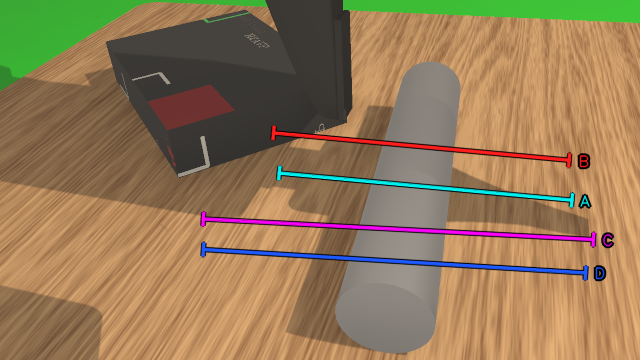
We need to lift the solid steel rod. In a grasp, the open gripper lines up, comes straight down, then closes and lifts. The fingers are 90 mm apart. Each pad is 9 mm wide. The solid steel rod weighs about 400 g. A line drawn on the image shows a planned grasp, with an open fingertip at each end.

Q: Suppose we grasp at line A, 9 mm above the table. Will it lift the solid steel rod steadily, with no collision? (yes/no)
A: yes
